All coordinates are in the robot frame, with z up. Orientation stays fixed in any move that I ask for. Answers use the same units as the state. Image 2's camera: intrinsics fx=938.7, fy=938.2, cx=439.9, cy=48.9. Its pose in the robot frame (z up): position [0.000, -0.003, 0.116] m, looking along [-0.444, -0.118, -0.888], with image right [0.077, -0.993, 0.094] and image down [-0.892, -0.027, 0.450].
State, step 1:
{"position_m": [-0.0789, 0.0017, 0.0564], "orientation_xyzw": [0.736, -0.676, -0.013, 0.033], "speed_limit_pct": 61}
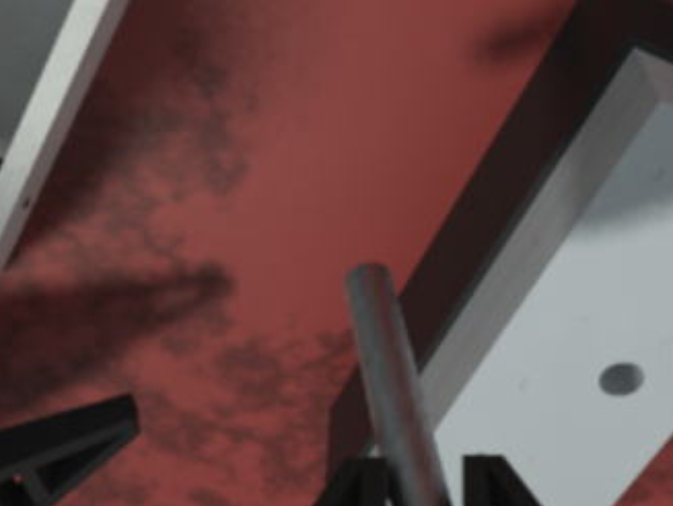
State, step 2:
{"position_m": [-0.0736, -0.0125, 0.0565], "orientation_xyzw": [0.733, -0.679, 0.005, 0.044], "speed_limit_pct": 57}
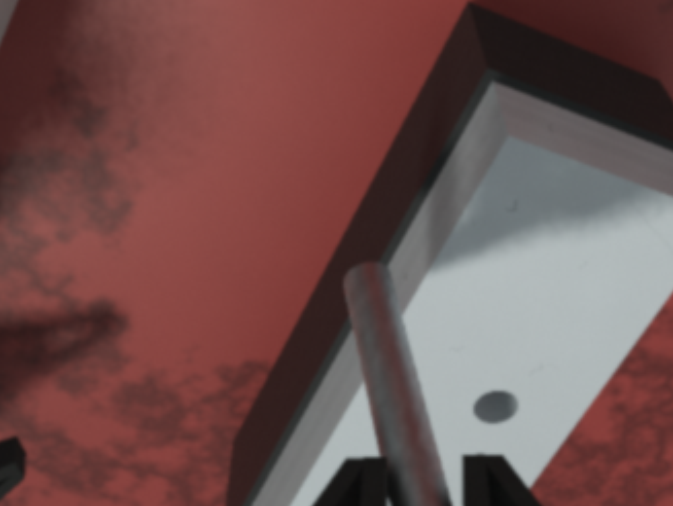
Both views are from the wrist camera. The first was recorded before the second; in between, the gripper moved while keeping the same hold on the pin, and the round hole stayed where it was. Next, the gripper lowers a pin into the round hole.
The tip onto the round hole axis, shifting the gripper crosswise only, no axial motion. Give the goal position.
[-0.0948, -0.0296, 0.0565]
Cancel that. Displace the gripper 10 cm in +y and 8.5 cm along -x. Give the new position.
[-0.1586, 0.0875, 0.0565]
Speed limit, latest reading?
57%
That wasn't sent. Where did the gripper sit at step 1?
[-0.0789, 0.0017, 0.0564]
